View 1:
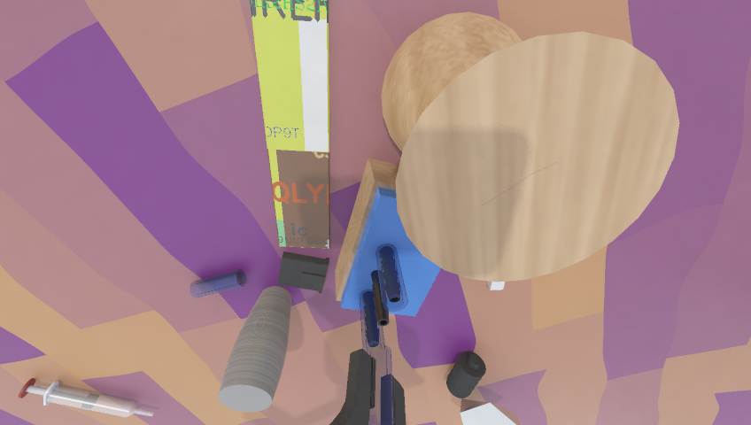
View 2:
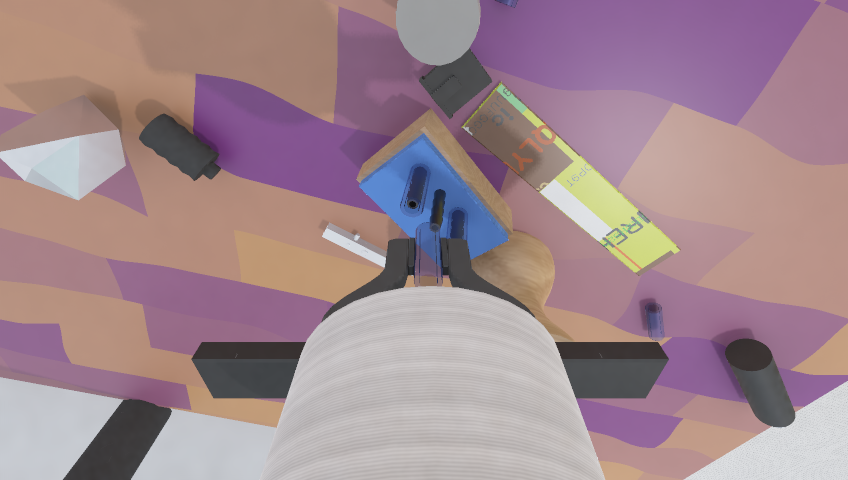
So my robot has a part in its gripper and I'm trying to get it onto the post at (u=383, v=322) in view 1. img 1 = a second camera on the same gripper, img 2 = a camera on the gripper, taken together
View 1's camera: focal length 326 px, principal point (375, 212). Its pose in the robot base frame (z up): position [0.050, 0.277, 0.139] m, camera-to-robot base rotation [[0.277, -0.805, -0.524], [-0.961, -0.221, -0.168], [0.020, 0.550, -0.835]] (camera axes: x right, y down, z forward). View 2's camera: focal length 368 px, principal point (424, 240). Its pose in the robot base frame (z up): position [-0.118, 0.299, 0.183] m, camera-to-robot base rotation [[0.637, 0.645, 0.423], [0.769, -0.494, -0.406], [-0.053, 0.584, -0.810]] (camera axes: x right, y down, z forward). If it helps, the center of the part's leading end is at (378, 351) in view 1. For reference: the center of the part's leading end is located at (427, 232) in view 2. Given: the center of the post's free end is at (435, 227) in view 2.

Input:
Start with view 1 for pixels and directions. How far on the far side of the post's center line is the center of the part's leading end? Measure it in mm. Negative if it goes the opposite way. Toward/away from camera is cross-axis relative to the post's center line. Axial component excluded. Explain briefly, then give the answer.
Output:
View 1: leading end at (378, 351), post at (383, 322)
View 2: leading end at (427, 232), post at (435, 227)
Let g be the gap along the axis, d the offset away from view 1's camera, and s the offset to the right in view 1
s ≈ -3.1 mm
In view 1 it looks 10.1 mm out along the axis: 0.8 g + 0.59 d + 0.01 s = 10.1
In view 2 it looks -2.6 mm across the axis (right is positive): -0.92 d - 0.4 s = -2.6
Solving: g = 9.6 mm, d = 4.2 mm
So: +4.2
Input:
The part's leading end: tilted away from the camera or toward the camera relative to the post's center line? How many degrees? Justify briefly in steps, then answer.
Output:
If it were straight, the part would be seen about 58° from end-on
It's seen about 54° from end-on
Its back end leans 58 - 54 = 4° toward the camera, so its leading end points away from the camera
So: Away, 4°
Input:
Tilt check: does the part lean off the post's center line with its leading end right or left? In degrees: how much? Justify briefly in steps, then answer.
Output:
Leading end at (378, 351)
20 mm back along its center line: (378, 404)
If it were straight, that would be at (384, 405)
The difference has a component of 6.5 px left
At about 2.99 px/mm, that's 6.5 / 2.99 = 2.2 mm
Its back end leans asin(2.2 / 20) = 6° that way, so its leading end points right
So: Right, 6°
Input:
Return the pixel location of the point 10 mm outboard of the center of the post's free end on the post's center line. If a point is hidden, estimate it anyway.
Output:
(386, 344)
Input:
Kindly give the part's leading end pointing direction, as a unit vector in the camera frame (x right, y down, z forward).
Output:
[0.02, -0.52, 0.85]
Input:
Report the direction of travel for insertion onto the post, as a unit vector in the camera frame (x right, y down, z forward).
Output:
[-0.09, -0.57, 0.82]
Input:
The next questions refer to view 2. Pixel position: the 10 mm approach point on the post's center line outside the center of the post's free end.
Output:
(432, 242)
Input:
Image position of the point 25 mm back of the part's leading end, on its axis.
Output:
(428, 273)
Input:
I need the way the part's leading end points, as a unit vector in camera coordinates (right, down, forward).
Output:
[0.00, -0.57, 0.82]
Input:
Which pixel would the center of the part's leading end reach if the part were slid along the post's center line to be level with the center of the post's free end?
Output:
(430, 218)
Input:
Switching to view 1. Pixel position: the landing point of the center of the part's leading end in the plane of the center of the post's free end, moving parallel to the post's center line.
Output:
(376, 330)
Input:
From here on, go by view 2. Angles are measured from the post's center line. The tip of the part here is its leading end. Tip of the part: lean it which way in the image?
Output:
Right
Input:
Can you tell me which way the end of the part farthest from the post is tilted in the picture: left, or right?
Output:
Right
